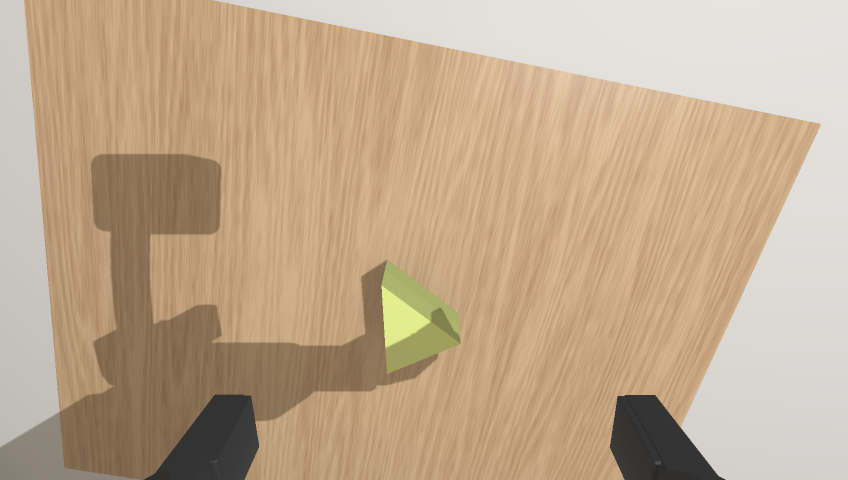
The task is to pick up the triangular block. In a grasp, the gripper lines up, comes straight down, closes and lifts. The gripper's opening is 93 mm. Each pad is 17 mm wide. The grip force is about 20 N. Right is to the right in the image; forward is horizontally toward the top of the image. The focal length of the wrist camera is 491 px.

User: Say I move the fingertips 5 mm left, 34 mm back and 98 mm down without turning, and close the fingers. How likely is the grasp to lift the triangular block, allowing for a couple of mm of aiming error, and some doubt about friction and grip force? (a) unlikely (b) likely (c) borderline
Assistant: a
